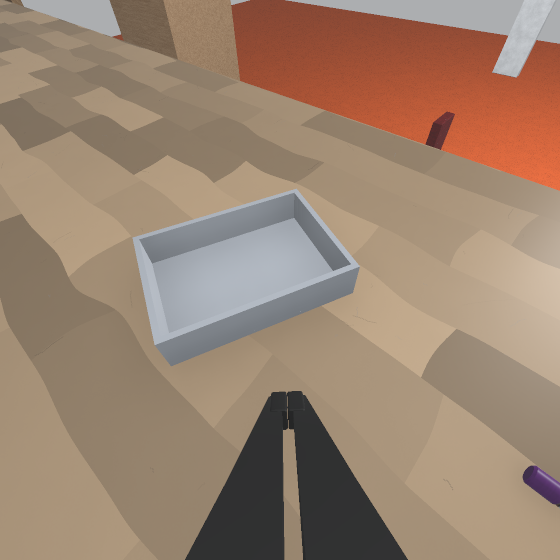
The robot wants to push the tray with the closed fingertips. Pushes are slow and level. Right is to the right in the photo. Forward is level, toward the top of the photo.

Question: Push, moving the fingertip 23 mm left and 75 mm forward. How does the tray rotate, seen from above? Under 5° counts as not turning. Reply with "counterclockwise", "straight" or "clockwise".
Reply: straight

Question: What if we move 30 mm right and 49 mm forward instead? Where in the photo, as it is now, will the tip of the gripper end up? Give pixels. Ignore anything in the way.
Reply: [337, 312]
